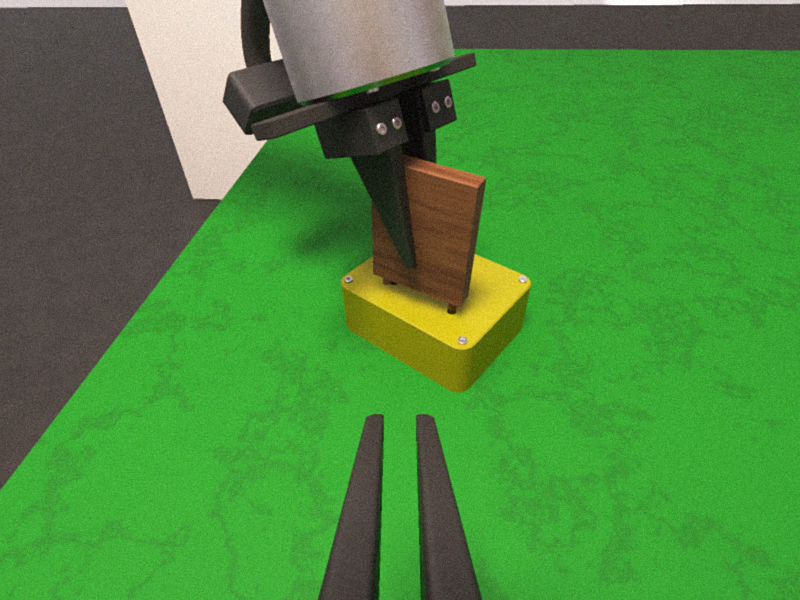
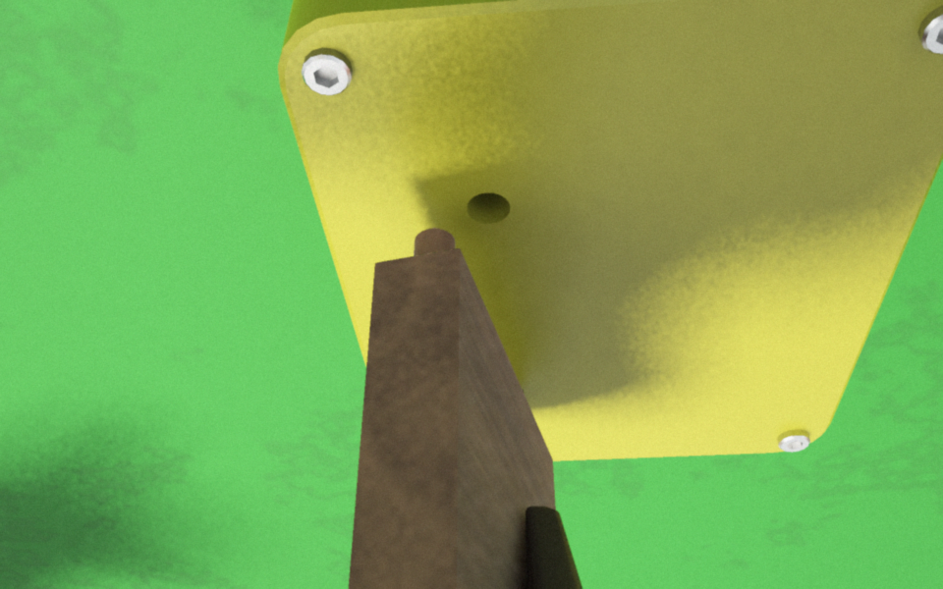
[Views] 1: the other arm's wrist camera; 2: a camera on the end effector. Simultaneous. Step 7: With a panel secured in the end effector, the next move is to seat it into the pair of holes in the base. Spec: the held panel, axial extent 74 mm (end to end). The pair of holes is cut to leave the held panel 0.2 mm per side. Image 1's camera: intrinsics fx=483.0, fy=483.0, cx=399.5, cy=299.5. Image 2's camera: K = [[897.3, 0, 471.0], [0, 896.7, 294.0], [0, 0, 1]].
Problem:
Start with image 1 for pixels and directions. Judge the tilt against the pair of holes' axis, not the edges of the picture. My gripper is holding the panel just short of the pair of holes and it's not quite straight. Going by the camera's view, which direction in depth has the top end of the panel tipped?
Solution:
Toward the camera

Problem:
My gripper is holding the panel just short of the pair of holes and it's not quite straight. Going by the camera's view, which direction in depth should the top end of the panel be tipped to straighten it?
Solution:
Away from the camera

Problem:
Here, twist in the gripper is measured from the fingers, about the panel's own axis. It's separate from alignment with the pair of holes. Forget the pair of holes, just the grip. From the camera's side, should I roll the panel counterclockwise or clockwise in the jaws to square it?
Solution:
clockwise

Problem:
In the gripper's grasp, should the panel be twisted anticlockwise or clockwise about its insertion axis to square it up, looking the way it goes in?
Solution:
Clockwise

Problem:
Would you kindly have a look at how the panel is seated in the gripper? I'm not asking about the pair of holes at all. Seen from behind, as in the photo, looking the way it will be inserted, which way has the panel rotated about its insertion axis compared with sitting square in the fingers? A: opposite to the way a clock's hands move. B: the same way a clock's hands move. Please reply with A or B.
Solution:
A

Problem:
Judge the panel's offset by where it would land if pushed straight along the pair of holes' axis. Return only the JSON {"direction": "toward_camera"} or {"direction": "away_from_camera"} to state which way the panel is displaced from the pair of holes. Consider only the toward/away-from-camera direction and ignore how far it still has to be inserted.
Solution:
{"direction": "toward_camera"}

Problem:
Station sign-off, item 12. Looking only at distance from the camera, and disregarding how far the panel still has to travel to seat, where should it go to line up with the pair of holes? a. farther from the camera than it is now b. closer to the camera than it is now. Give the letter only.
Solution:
a

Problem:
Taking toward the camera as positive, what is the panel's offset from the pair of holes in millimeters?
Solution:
2 mm

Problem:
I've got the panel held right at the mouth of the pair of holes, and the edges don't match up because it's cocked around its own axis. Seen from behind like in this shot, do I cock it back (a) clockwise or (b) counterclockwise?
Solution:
a

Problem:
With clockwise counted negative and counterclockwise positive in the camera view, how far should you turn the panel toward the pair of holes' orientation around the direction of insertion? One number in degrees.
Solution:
-10°

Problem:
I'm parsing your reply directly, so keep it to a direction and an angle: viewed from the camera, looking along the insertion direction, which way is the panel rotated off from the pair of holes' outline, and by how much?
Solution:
counterclockwise 10°

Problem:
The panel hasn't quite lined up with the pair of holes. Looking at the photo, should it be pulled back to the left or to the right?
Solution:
It should be pulled back to the right.

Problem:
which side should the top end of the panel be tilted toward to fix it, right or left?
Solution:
left

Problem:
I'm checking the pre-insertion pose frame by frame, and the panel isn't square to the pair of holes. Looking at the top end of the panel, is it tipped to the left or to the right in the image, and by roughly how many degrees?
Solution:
To the right, about 2°
